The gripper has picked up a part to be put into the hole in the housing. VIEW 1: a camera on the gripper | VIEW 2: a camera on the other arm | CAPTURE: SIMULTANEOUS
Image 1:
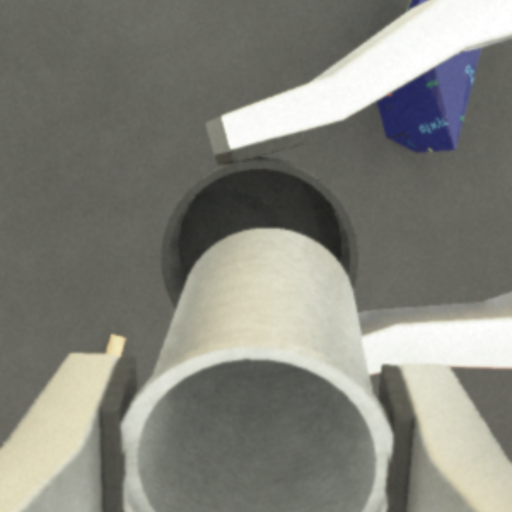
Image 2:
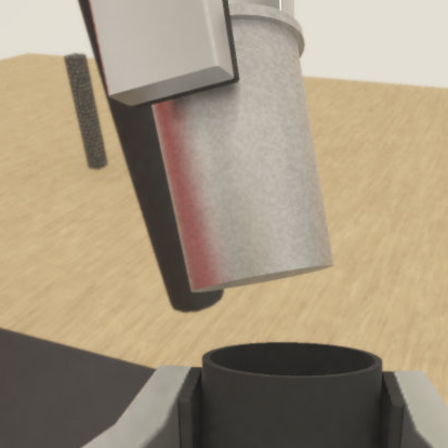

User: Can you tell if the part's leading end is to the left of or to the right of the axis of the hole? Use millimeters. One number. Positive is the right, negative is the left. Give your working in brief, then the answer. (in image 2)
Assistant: Tip at x=263, y=278, hole at x=292, y=357
Gap along the axis ≈ 15.9 mm
Pushed straight in, it lands at x=262, y=356
Its miss has a component of 30.4 px to the left
Scale that way ≈ 4.87 px/mm
Offset = 30.4 / 4.87 = 6.2 mm
Final answer: -6.2
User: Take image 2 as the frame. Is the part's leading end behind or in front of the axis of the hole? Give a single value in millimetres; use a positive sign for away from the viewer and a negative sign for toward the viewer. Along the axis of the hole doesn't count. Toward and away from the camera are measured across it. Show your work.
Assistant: Tip at x=263, y=278, hole at x=292, y=357
Gap along the axis ≈ 15.9 mm
Pushed straight in, it lands at x=262, y=356
Its miss has a component of 0.3 px away from the viewer
Scale that way ≈ 0.95 px/mm
Offset = 0.3 / 0.95 = 0.3 mm
Final answer: 0.3
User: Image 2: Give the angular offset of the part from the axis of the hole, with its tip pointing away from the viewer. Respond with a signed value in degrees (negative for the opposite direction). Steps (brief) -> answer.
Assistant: If it were straight, the part would be seen about 87° from end-on
It's seen about 93° from end-on
Its back end leans 93 - 87 = 6° away from the viewer, so its tip points toward the viewer
Final answer: -6
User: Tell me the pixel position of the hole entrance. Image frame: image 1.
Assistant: x=259, y=259
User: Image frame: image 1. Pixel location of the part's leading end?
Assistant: x=268, y=309
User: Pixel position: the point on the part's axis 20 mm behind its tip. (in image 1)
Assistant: x=263, y=366
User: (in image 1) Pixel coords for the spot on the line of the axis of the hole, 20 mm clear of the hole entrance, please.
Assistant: x=259, y=278
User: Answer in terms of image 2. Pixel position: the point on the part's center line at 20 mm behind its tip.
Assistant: x=245, y=181
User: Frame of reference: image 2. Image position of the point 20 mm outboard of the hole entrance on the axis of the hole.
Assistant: x=294, y=259
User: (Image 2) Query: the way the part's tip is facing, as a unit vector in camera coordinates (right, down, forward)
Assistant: [0.19, 0.98, 0.01]
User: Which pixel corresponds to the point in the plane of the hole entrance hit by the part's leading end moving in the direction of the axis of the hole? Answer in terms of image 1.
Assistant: x=267, y=292
